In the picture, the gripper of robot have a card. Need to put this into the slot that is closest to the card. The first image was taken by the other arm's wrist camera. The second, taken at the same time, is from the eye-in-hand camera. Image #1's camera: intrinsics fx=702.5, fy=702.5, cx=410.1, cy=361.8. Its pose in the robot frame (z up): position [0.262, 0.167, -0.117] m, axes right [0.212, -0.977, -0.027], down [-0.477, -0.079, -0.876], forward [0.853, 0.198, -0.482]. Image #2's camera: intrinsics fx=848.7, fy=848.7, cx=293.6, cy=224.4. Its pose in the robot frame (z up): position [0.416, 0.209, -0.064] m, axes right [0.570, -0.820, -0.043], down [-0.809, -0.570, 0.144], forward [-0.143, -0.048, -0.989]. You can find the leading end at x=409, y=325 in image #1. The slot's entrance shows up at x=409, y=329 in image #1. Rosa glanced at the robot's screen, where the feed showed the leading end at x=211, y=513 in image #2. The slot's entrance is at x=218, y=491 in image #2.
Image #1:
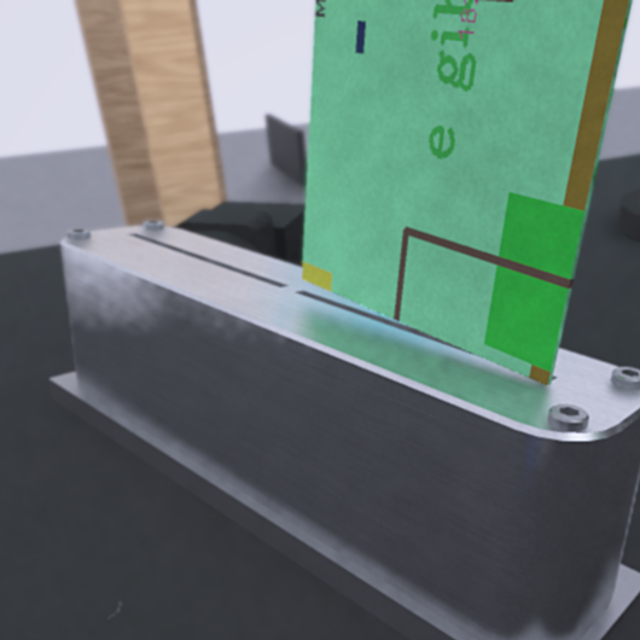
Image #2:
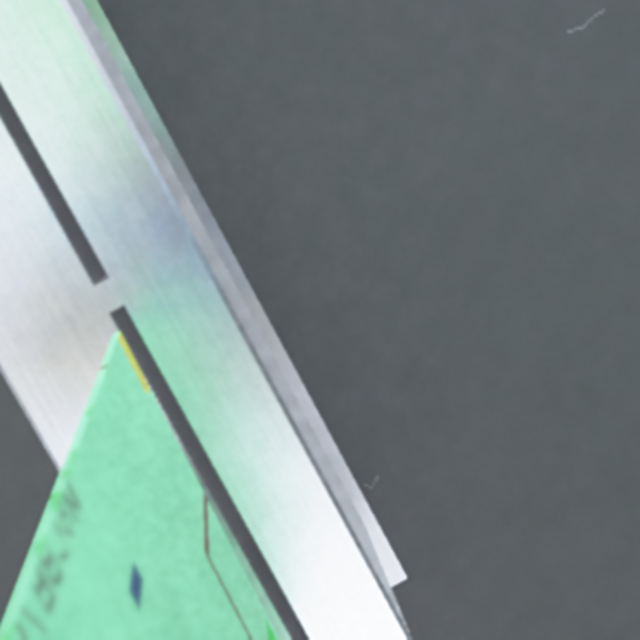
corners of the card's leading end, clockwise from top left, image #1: x=306, y=282, x=310, y=281, x=542, y=381, x=539, y=383
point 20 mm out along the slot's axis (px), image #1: x=418, y=210
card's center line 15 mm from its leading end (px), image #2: x=213, y=574
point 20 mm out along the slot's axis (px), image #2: x=219, y=562
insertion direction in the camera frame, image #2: [-0.09, -0.07, 0.99]
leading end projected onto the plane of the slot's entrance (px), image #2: x=211, y=508
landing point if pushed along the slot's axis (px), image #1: x=409, y=334
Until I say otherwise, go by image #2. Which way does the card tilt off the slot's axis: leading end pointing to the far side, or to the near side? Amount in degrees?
3° to the near side
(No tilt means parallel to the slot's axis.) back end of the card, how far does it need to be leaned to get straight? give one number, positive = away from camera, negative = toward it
-3°
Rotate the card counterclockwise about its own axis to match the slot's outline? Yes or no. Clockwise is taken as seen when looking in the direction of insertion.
yes
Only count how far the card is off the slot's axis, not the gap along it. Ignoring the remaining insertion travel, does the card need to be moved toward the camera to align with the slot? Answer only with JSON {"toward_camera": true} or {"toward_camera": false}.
{"toward_camera": true}
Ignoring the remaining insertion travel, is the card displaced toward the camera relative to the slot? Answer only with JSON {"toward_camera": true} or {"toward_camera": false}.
{"toward_camera": false}
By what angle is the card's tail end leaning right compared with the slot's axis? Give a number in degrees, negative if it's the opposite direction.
1
